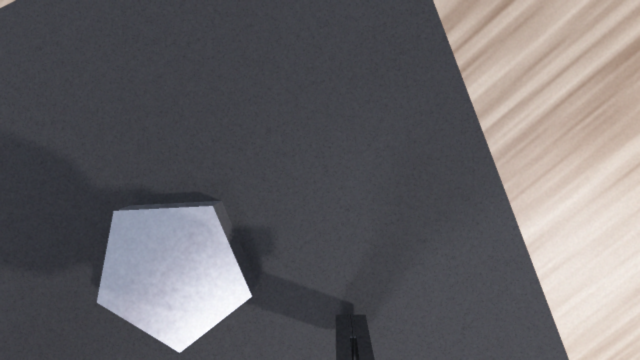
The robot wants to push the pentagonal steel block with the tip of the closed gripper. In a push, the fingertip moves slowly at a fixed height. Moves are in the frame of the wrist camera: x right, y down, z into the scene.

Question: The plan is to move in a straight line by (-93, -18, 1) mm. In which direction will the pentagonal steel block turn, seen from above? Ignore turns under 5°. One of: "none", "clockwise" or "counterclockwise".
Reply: clockwise
